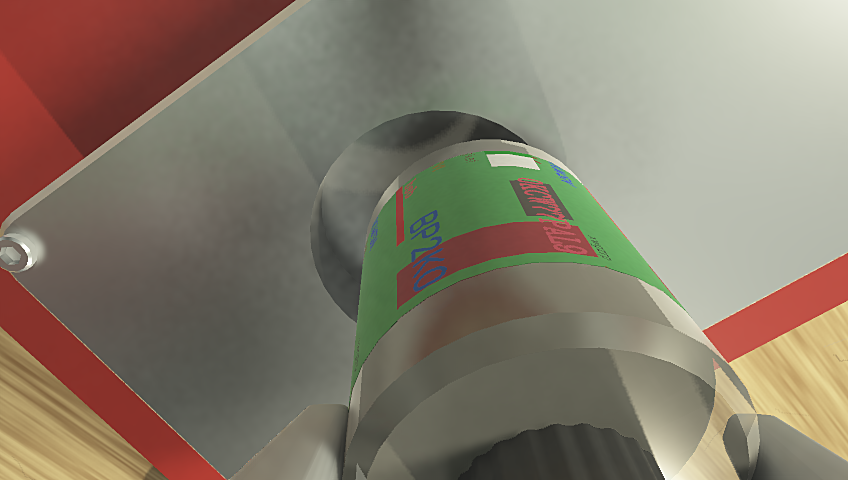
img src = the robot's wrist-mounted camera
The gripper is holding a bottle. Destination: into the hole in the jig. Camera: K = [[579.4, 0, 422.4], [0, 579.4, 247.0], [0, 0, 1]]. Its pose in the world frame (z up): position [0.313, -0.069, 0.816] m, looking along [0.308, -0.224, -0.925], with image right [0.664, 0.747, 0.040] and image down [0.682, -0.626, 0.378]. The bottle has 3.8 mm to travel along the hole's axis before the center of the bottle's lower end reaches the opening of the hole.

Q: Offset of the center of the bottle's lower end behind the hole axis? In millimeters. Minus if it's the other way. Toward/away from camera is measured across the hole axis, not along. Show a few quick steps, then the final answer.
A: Leading end at (480, 248), hole at (438, 239)
Gap along the axis ≈ 3.8 mm
Pushed straight in, it lands at (477, 239)
Its miss has a component of 10.9 px away from the viewer
Scale that way ≈ 5.25 px/mm
Offset = 10.9 / 5.25 = 2.1 mm
Answer: 2.1

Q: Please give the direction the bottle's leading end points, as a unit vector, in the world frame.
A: [-0.07, 0.05, -1.00]

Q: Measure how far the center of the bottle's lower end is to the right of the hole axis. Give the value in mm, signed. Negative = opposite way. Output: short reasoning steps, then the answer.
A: Leading end at (480, 248), hole at (438, 239)
Gap along the axis ≈ 3.8 mm
Pushed straight in, it lands at (477, 239)
Its miss has a component of 38.4 px to the right
Scale that way ≈ 5.68 px/mm
Offset = 38.4 / 5.68 = 6.8 mm
Answer: 6.8

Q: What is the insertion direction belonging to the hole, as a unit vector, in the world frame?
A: [0.00, 0.00, -1.00]

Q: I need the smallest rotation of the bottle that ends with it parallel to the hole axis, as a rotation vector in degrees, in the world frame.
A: [-3, -4, 0]

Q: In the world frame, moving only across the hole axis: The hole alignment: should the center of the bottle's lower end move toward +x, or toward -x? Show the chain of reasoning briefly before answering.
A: Move to the right ≈ -6.8 mm, along [0.45, 0.89, 0.00]
Move away from the viewer ≈ -2.1 mm, along [0.89, -0.45, 0.00]
x: -6.8 × 0.45 + -2.1 × 0.89 = -4.9 mm
Answer: -x

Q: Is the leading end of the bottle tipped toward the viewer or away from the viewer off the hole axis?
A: Toward

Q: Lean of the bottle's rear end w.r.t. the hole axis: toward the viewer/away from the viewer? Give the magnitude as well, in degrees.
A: 5 deg away

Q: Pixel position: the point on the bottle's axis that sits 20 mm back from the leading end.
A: (499, 313)

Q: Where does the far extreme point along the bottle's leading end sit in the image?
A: (500, 329)

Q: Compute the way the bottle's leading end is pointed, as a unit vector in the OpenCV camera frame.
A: [-0.04, -0.45, 0.89]

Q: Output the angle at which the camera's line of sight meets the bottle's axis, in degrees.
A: 28

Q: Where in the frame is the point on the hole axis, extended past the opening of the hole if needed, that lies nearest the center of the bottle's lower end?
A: (439, 247)
